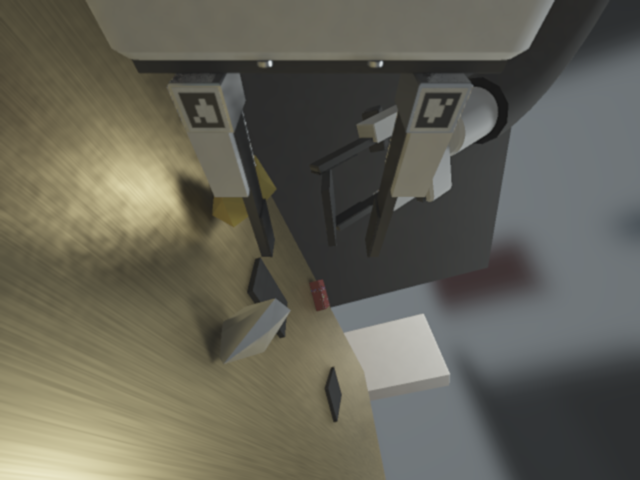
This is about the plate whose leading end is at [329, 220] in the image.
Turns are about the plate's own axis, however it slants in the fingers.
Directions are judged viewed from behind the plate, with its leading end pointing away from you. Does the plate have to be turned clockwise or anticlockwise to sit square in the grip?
clockwise

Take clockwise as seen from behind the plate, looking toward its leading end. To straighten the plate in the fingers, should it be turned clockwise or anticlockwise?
clockwise

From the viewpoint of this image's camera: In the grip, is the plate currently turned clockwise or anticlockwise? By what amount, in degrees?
clockwise, 11 degrees
